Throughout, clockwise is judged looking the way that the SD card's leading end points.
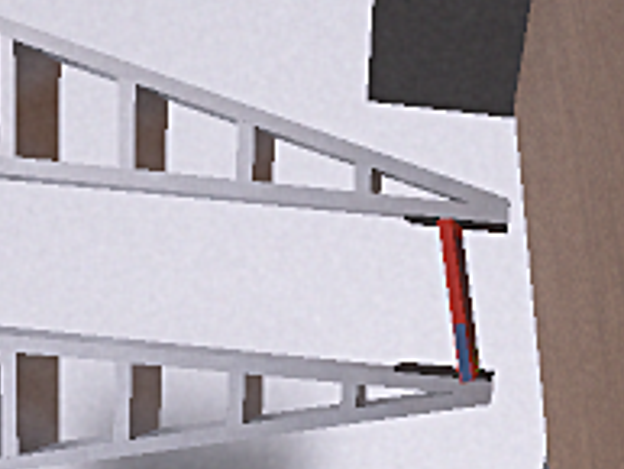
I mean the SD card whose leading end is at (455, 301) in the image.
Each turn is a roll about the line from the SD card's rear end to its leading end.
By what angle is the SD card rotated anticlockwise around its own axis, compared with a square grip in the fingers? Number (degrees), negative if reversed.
-13
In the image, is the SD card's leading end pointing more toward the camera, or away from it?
toward
